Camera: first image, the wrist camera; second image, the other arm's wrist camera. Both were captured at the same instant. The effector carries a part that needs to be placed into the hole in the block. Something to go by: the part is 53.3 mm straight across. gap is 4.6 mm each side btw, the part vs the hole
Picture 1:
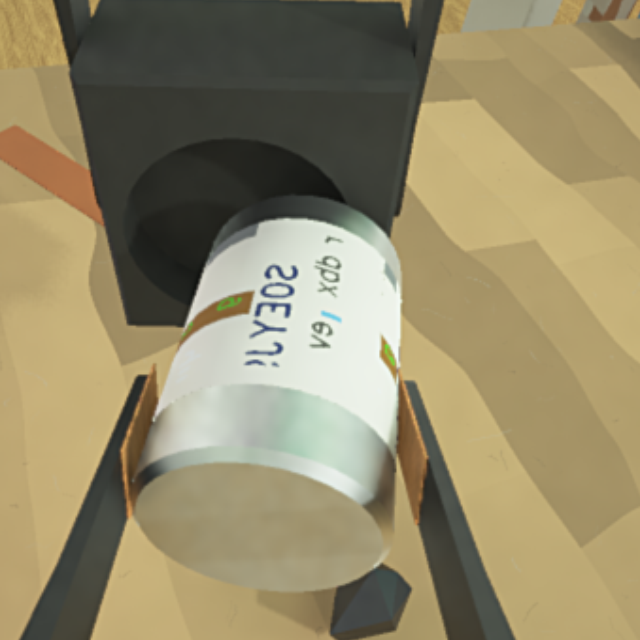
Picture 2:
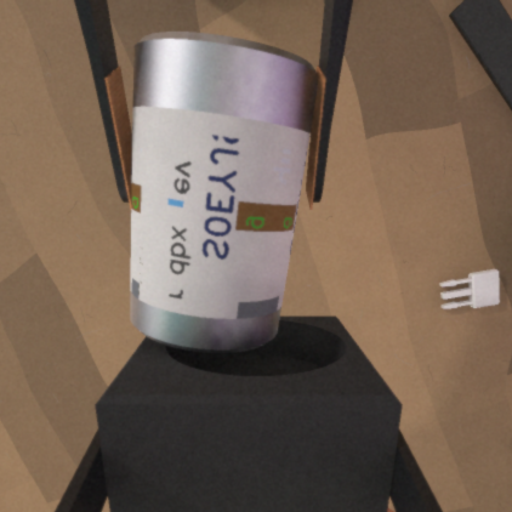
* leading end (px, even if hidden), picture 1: (304, 273)
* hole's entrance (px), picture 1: (238, 239)
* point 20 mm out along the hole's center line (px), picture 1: (234, 290)
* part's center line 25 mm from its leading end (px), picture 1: (293, 334)
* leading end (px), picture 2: (204, 325)
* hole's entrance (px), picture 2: (255, 342)
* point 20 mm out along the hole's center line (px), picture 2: (256, 285)
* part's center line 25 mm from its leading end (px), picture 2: (211, 257)
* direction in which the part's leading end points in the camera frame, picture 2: [-0.13, 0.90, 0.42]
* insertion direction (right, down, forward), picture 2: [0.00, 0.93, 0.36]
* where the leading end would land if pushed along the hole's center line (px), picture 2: (205, 334)
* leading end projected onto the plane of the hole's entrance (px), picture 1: (304, 264)
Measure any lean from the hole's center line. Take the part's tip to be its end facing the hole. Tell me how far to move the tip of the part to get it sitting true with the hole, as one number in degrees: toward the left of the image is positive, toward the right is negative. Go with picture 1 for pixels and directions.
7°
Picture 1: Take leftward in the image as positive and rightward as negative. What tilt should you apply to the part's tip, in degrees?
7°
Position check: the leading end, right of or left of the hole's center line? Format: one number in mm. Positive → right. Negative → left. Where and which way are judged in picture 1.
+18.7
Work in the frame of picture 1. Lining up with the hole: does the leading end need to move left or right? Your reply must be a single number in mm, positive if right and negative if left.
-18.7
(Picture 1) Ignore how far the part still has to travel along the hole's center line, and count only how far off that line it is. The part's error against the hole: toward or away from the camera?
Away
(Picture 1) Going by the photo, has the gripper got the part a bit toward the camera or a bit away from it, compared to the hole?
A bit away from the camera, 8.4 mm.
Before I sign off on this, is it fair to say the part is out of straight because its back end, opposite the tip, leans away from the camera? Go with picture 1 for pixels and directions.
No
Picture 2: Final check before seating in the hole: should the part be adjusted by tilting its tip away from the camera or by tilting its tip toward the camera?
It should be adjusted by tilting its tip 4° toward the camera.
